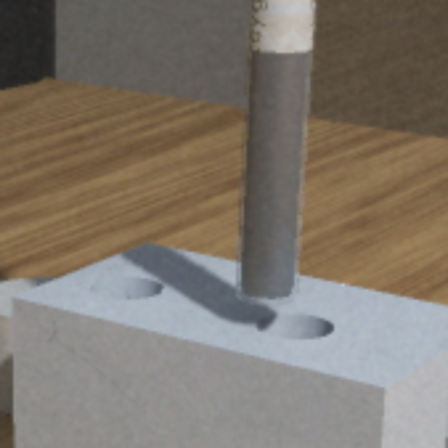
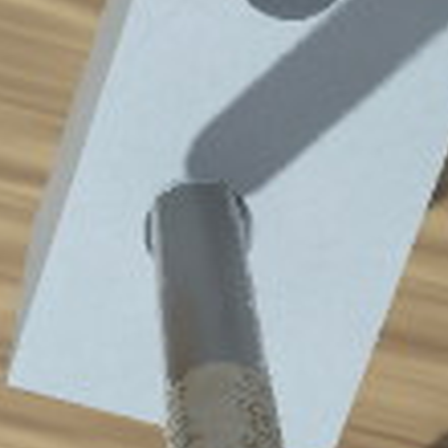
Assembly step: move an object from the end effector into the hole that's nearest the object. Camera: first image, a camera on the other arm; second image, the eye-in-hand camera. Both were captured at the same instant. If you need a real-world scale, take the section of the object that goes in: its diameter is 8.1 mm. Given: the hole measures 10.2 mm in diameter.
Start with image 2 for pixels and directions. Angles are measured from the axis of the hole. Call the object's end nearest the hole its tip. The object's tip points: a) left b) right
a
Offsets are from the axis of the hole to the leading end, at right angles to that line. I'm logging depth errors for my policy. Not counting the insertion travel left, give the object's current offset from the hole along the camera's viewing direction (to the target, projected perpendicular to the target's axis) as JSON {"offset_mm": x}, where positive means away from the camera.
{"offset_mm": -3.9}
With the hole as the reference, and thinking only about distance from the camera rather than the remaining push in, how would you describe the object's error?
Closer to the camera than the target
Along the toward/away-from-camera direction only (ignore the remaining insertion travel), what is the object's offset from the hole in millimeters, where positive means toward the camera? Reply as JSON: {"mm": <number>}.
{"mm": 3.9}
